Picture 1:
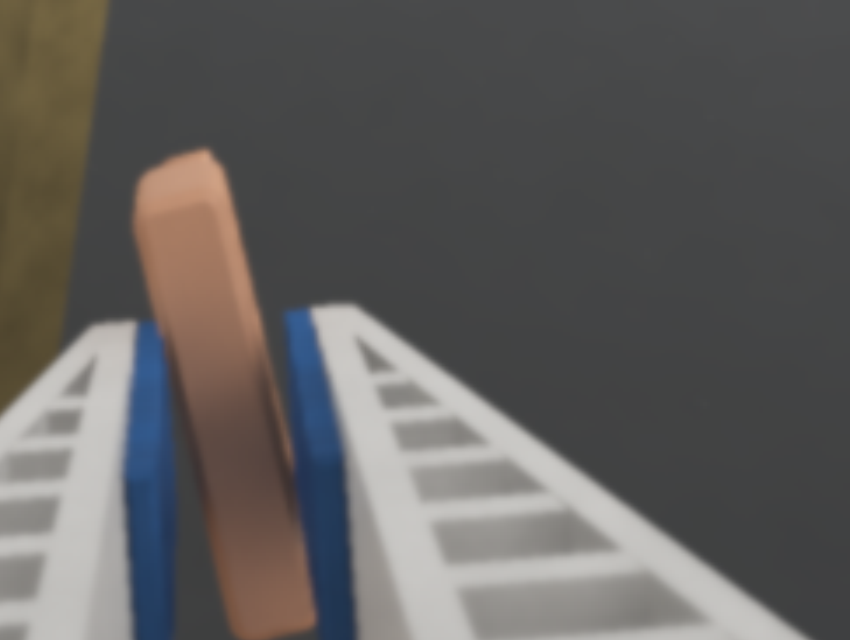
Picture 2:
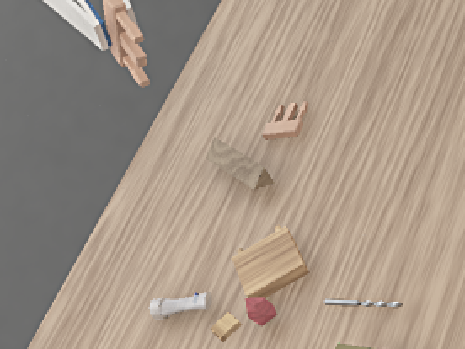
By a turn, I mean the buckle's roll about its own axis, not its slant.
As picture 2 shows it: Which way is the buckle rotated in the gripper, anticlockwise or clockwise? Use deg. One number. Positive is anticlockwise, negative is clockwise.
-9.8
